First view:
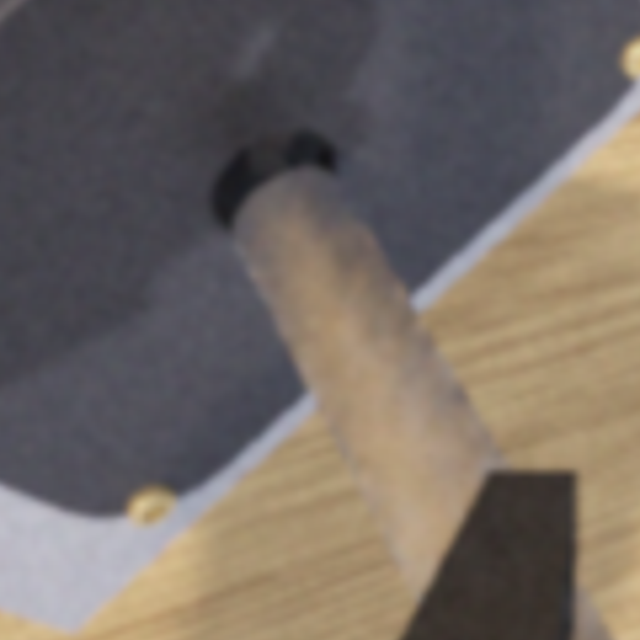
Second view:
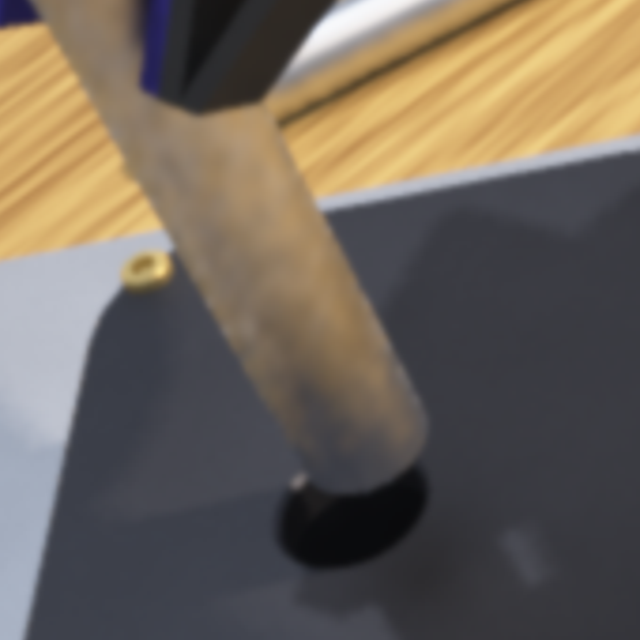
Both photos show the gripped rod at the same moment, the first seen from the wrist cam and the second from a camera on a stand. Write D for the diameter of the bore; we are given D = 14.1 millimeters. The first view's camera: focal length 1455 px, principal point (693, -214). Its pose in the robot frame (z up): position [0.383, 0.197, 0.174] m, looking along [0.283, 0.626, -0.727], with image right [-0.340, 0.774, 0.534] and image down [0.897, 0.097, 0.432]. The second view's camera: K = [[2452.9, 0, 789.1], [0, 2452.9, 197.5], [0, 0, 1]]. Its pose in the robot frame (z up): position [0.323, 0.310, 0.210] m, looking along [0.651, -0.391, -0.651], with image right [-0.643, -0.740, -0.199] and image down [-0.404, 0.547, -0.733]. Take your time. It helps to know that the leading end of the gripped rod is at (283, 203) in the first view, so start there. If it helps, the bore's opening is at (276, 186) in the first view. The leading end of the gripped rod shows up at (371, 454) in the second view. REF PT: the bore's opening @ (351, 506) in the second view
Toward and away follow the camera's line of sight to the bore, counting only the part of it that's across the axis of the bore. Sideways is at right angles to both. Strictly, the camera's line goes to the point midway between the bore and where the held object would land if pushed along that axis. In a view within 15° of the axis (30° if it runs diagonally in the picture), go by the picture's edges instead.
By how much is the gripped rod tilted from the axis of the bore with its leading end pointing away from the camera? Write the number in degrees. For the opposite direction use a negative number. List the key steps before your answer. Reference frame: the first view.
If it were straight, the gripped rod would be seen about 46° from end-on
It's seen about 48° from end-on
Its back end leans 48 - 46 = 2° away from the camera, so its leading end points towards the camera
Answer: -2
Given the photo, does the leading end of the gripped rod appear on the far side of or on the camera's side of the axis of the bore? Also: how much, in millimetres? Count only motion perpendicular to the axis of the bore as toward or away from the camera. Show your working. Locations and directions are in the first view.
The first view: leading end at (283, 203), bore at (276, 186)
The second view: leading end at (371, 454), bore at (351, 506)
Let g be the gap along the axis, d the offset away from the first view's camera, and s the offset to the right in the first view
s ≈ -0.2 mm
In the first view it looks 1.9 mm out along the axis: 0.71 g + 0.71 d = 1.9
In the second view it looks 3.6 mm across the axis (right is positive): -0.76 d - 0.65 s = 3.6
Solving: g = 7.2 mm, d = -4.6 mm
Answer: camera's side, 4.6 mm
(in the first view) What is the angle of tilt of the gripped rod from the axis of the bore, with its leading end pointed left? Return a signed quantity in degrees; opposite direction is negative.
1
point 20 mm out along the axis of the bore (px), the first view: (340, 310)
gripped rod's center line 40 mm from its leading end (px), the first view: (449, 504)
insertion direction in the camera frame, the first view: [-0.53, -0.43, 0.73]
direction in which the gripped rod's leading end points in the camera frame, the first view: [-0.56, -0.46, 0.69]
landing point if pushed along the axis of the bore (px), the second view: (396, 507)
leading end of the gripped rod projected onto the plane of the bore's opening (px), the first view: (261, 161)
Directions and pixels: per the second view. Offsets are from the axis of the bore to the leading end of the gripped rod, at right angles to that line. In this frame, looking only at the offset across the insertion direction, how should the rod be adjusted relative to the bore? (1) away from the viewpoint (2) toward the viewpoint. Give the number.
1
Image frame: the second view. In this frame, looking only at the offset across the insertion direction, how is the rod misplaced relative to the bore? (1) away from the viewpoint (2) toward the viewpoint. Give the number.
2
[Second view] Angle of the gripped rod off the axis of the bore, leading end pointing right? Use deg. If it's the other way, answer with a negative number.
3
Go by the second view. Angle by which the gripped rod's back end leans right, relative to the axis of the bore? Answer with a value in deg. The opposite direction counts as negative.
-3
